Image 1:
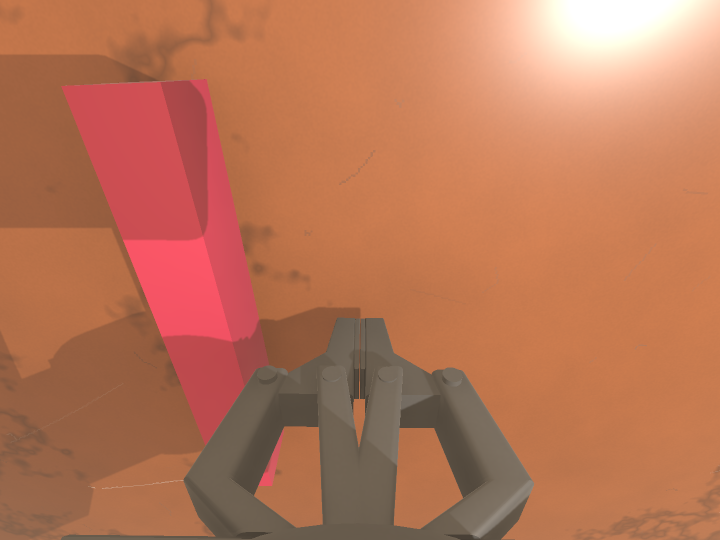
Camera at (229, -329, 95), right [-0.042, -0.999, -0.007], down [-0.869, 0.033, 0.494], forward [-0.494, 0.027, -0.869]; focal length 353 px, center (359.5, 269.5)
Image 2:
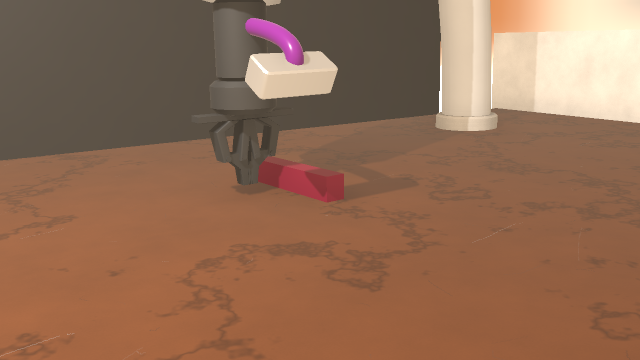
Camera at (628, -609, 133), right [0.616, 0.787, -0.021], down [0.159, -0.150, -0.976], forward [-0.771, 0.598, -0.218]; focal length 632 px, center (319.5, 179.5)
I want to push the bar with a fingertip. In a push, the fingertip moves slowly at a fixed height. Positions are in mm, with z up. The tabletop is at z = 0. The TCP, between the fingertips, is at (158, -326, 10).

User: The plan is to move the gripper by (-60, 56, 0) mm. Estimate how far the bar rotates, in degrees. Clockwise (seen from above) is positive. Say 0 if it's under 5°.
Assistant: 20

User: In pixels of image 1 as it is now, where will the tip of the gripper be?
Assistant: (224, 455)
